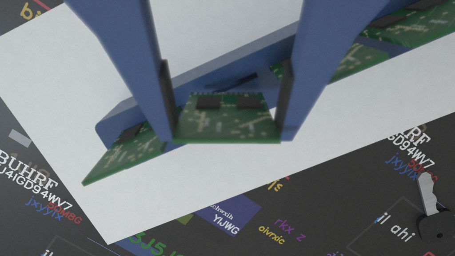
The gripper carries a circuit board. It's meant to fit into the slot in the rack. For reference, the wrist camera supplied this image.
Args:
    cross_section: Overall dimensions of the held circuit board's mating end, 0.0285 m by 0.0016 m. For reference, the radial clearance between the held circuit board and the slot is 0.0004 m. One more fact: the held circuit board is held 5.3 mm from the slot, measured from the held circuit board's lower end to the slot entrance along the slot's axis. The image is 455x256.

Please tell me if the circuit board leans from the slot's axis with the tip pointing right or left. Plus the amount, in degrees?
0°
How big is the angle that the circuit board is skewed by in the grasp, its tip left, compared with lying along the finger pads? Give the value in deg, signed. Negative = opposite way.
0
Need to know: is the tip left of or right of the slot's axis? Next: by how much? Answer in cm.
0.07 cm right
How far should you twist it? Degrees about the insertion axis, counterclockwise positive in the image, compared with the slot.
+24
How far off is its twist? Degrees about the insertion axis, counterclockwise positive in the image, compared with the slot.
-24
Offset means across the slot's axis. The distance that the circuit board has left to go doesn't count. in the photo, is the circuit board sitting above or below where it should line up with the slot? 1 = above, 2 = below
2
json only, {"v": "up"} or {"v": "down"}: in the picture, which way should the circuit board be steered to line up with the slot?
{"v": "up"}
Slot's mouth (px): (224, 88)
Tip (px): (226, 94)
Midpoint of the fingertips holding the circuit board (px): (226, 134)
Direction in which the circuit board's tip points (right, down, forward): [0.00, -0.35, 0.94]
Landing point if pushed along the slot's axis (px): (226, 90)
